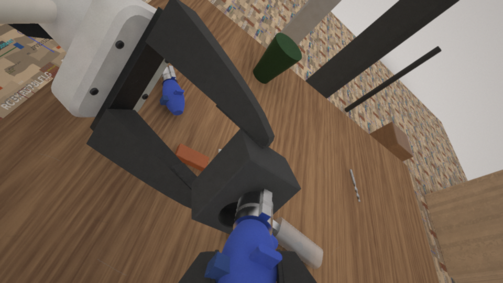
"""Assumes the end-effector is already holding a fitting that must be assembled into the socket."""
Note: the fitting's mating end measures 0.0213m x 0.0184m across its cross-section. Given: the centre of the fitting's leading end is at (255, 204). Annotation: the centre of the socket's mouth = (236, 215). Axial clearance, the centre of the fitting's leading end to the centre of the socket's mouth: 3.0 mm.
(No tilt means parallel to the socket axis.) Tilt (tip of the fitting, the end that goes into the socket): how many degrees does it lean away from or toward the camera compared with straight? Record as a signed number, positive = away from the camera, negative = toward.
6°
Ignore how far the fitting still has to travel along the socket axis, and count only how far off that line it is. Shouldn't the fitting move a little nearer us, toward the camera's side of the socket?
No
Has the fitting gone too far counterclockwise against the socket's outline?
Yes
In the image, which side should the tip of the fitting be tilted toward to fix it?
Left
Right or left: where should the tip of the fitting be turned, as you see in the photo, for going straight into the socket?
left
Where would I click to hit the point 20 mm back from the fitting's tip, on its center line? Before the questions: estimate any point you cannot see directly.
(252, 234)
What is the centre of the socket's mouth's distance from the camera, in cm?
14.8 cm
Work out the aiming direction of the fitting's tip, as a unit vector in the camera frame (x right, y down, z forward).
[0.10, -0.49, 0.87]
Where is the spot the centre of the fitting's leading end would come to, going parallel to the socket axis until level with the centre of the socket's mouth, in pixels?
(254, 200)
